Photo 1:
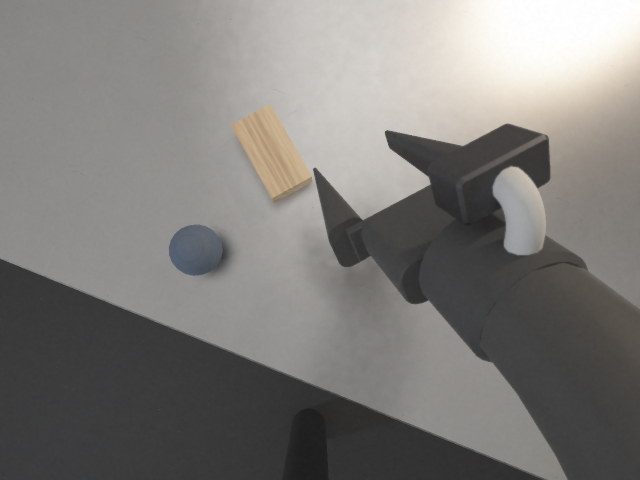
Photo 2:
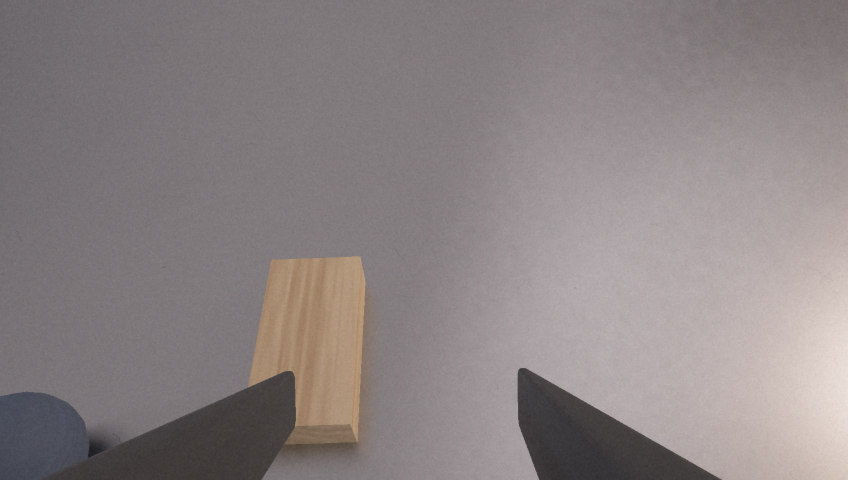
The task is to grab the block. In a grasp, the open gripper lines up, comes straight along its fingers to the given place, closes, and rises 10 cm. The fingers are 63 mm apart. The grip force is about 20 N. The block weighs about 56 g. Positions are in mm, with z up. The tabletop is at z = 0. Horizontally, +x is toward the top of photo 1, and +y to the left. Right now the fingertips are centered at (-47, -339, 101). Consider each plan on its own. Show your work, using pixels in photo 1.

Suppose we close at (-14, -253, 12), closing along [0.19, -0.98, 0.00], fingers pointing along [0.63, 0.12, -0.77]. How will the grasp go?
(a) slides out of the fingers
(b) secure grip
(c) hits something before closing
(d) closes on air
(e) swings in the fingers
Open fingertips: (232, 157) and (292, 146)
Their height above the table: 12 mm
Way in: a finger hits the block at (295, 159).
Answer: c

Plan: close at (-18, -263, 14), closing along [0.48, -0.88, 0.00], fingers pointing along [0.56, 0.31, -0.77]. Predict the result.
Open fingertips: (245, 170) and (298, 141)
Their height above the table: 14 mm
Way in: clear.
The fingers overlap it by 19 mm from their tips.
Width at the pads: 45 mm
Once gripped, the pads press on it head-on.
Weight: about 56 g
Center of mass: (272, 154)
The pads can hold that.
Answer: It's held firmly, and lifts cleanly.

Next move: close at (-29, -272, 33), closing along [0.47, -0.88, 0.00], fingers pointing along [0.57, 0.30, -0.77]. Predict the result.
Open fingertips: (250, 175) and (307, 146)
Their height above the table: 33 mm
Way in: clear.
Between the pads: nothing. They close 6 mm short of it.
Answer: The fingers miss it, and close on air.

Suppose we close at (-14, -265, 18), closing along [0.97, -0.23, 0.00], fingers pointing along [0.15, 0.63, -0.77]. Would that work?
Open fingertips: (266, 179) and (281, 121)
Their height above the table: 18 mm
Way in: a finger hits the block at (278, 181).
Answer: No.

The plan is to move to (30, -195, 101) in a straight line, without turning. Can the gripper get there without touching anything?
Path of the gripper's tip: (352, 157) to (179, 67)
Height above the table: 101 mm to 101 mm
Nothing is in the way.
Answer: Yes.
